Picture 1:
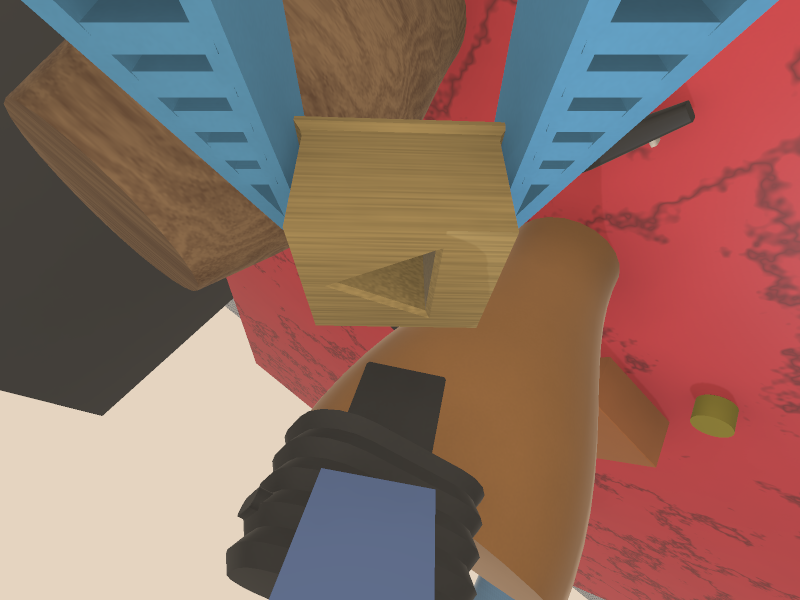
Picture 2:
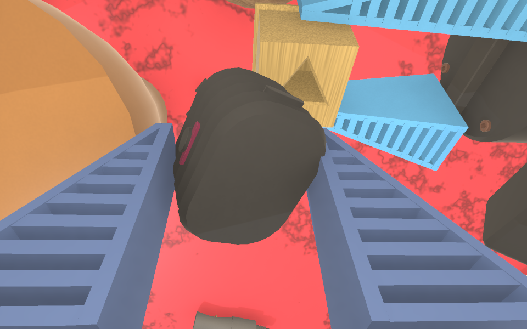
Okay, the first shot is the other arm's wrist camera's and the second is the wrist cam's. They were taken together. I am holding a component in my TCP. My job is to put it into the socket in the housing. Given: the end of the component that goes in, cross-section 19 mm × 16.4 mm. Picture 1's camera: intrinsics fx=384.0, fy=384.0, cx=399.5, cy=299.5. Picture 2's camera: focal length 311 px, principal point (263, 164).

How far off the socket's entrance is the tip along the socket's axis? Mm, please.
8 mm
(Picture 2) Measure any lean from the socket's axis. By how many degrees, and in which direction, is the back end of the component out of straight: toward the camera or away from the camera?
13.5°, toward the camera
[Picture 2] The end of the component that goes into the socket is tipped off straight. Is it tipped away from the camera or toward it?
away
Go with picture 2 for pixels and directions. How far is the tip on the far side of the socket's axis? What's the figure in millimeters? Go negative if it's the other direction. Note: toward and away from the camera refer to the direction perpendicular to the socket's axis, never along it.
0
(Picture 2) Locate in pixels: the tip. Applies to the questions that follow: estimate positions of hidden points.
(217, 107)
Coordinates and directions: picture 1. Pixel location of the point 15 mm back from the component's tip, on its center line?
(390, 438)
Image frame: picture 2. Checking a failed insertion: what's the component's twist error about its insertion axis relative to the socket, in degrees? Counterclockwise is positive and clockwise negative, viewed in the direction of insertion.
-27.2°
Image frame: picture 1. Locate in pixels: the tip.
(405, 382)
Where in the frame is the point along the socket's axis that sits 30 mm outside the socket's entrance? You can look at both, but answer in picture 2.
(311, 150)
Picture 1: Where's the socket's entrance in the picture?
(398, 287)
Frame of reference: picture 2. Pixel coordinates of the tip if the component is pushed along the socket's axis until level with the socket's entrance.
(218, 92)
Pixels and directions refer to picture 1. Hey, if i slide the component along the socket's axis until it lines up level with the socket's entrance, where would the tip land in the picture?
(405, 351)
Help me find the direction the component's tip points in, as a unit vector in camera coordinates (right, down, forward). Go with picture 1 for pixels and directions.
[0.24, -0.65, 0.72]
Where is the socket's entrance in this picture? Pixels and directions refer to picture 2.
(301, 90)
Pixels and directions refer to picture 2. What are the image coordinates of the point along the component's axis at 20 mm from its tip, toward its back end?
(230, 135)
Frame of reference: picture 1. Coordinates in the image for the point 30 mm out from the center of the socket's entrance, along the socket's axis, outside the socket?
(398, 458)
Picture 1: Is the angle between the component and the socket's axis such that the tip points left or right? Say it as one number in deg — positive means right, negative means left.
13.6
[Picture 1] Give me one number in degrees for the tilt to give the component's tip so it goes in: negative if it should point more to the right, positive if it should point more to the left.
+13.6°
